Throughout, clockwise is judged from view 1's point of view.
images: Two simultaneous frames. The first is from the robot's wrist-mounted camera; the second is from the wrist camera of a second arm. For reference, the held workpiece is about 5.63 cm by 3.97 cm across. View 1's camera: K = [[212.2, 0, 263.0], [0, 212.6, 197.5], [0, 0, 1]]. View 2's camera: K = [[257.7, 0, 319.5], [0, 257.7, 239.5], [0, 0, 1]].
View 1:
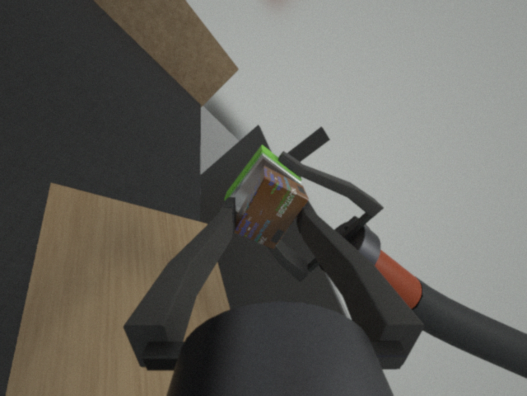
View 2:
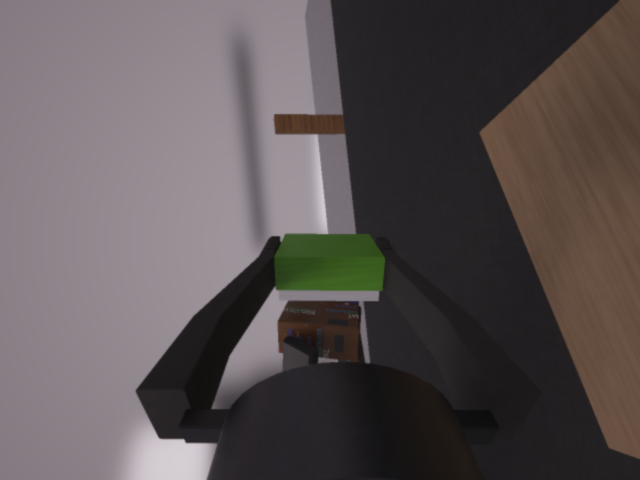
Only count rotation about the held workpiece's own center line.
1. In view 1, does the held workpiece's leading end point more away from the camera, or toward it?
Away

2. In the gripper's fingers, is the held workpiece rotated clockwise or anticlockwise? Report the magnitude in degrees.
Clockwise, 27 deg

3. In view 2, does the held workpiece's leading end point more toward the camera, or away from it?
Toward
